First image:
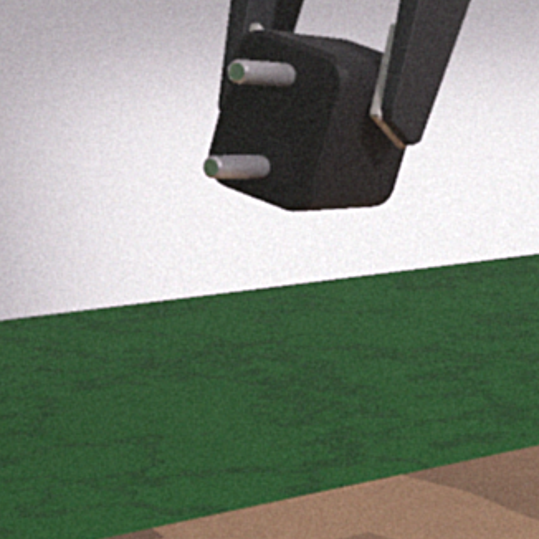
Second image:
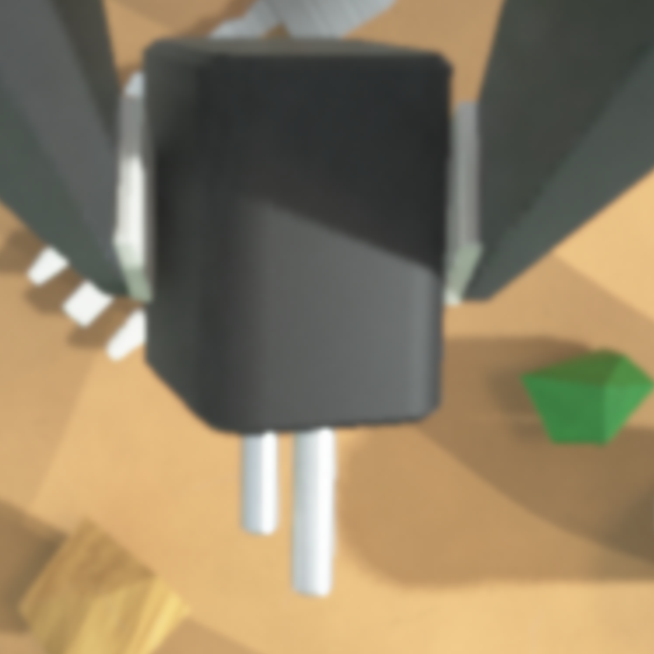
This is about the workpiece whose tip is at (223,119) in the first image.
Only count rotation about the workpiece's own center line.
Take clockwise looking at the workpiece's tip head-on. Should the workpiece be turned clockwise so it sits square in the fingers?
No

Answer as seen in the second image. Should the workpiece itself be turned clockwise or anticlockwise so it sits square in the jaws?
Clockwise

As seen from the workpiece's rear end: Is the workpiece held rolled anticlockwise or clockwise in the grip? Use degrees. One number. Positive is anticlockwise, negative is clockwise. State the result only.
18
